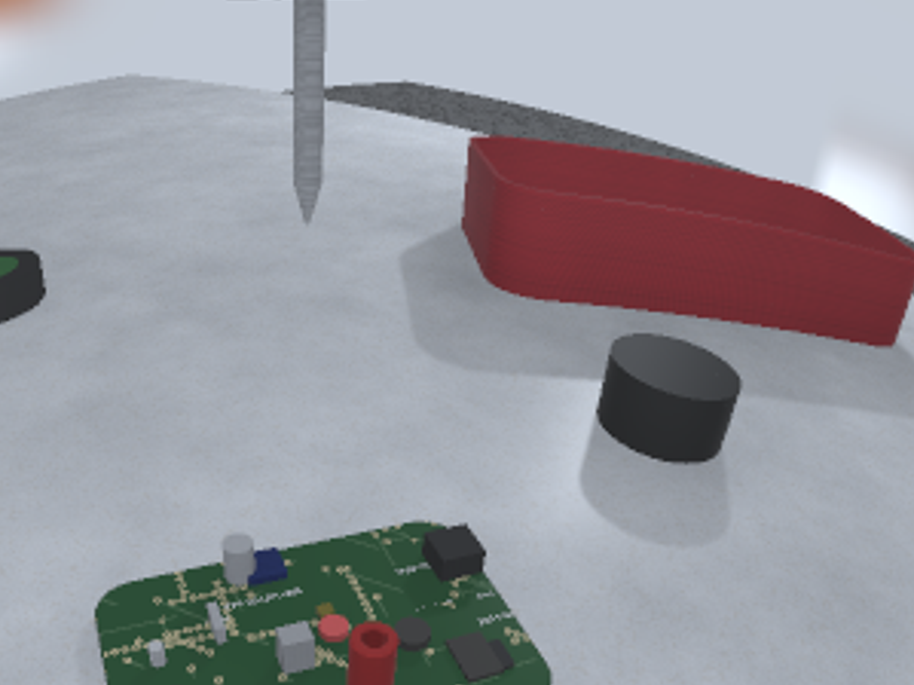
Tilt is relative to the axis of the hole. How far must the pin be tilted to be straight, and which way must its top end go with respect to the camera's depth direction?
2 degrees, top end toward the camera
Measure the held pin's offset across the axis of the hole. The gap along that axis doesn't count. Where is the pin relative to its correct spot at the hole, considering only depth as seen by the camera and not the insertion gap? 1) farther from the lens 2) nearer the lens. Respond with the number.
1
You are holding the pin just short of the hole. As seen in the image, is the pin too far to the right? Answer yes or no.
No
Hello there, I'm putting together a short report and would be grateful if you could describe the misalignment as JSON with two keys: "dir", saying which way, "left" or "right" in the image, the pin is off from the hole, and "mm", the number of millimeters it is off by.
{"dir": "left", "mm": 12}
